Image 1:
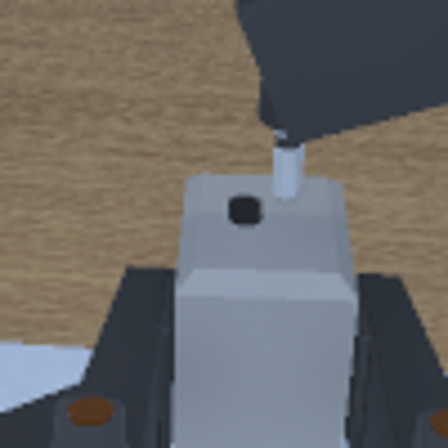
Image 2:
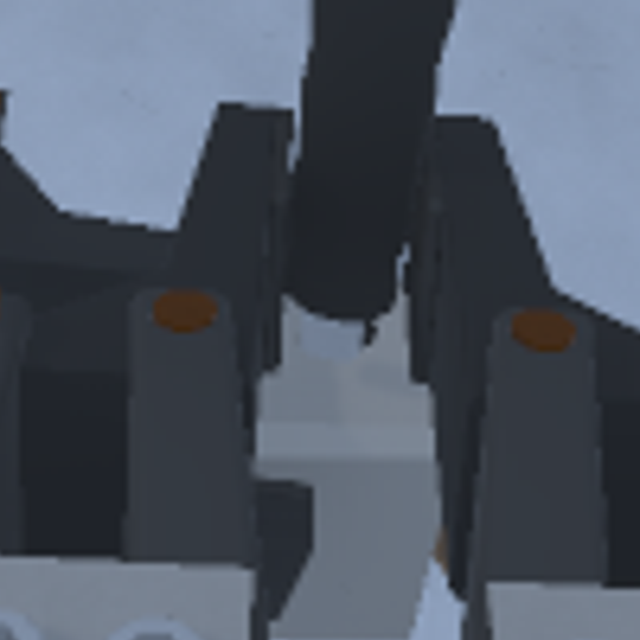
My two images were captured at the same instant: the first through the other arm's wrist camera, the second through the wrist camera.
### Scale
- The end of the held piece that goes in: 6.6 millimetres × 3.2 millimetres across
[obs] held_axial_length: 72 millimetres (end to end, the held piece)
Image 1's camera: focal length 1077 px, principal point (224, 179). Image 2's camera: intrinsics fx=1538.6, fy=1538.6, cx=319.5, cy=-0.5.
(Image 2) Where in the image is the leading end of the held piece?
(329, 345)
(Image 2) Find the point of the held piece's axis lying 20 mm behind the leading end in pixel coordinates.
(347, 229)
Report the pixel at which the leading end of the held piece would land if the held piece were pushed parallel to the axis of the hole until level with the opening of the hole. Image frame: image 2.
(325, 371)
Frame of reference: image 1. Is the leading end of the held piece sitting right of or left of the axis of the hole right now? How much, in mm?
5 mm right
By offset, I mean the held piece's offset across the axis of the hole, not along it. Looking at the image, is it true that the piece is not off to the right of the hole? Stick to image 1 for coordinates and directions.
No
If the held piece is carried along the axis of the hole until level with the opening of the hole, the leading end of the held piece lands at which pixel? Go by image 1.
(285, 218)
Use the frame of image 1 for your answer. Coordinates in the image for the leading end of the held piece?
(287, 186)
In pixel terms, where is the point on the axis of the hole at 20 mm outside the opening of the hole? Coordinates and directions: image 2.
(356, 216)
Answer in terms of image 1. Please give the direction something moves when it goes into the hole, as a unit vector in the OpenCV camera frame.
[-0.03, 0.87, 0.50]
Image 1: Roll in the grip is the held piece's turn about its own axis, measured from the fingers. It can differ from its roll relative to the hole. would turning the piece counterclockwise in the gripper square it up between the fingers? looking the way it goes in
yes
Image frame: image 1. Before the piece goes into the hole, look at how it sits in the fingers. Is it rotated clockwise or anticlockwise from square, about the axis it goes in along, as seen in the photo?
It's rotated clockwise from square.
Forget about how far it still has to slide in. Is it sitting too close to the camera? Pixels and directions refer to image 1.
Yes
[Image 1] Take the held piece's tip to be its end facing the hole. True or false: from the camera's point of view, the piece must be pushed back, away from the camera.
True
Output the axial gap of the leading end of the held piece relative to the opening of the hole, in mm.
5
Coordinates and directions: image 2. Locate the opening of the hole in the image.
(340, 329)
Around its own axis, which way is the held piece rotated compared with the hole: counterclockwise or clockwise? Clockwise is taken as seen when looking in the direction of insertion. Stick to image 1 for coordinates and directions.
clockwise
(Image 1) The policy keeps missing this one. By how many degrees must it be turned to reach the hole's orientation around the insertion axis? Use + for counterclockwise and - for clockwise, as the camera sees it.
14°
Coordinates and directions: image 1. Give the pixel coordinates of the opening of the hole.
(245, 210)
